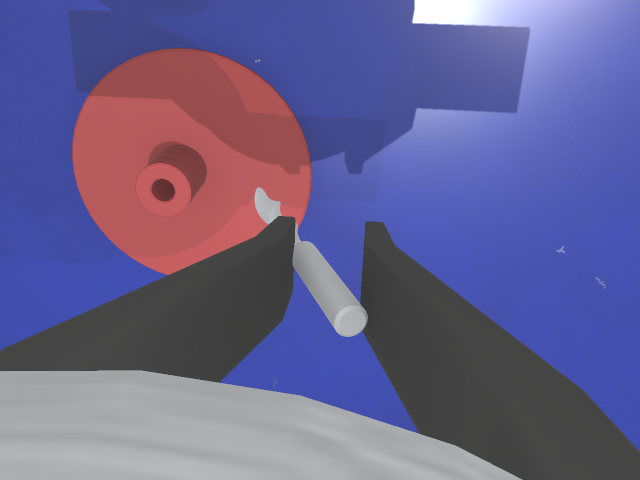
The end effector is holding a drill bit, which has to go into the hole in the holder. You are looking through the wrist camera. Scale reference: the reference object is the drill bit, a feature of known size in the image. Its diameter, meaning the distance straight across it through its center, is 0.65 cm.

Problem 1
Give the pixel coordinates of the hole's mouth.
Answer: (162, 190)
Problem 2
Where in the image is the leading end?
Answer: (261, 197)
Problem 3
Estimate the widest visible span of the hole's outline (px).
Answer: 24
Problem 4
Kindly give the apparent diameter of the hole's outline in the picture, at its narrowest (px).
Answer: 21
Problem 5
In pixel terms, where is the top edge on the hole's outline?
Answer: (161, 179)
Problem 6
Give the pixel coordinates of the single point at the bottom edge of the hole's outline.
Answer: (163, 202)
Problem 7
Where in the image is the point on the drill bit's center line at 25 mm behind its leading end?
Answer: (286, 231)
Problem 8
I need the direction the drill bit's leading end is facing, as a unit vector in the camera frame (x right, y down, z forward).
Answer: [-0.31, -0.38, 0.87]
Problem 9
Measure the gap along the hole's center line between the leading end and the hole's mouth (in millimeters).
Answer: 13.9
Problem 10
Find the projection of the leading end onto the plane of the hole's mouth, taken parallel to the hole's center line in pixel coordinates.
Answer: (269, 180)
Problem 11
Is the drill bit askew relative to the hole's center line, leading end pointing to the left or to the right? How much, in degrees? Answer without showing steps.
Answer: 23 deg left
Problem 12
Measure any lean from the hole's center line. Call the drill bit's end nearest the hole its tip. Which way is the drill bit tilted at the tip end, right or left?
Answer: Left
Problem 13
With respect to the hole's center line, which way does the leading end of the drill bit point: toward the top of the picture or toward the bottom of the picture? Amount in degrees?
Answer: 1 deg down
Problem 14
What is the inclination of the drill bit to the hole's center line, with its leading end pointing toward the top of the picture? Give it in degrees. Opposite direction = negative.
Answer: -1
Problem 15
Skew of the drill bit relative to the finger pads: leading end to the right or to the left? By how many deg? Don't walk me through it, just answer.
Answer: 23 deg left
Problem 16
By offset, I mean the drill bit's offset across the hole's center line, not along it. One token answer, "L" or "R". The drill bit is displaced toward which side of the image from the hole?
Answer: R
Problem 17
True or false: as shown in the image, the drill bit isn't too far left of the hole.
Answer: True
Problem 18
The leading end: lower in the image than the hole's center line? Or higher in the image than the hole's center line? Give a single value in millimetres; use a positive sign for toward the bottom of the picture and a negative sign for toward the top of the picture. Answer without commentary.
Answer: -4.1
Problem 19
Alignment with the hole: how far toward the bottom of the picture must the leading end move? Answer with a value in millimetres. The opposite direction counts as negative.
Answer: 4.1
